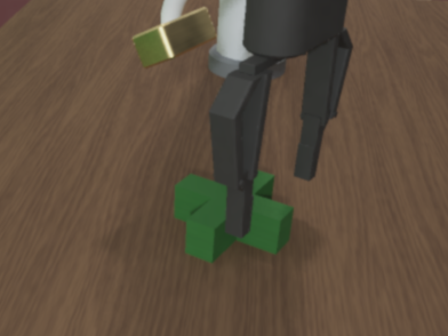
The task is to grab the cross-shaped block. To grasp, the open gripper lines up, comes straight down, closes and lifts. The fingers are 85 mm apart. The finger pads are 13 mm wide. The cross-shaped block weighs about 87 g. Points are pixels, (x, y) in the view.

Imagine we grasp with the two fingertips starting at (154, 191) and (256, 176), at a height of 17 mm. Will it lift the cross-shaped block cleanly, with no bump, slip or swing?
No.
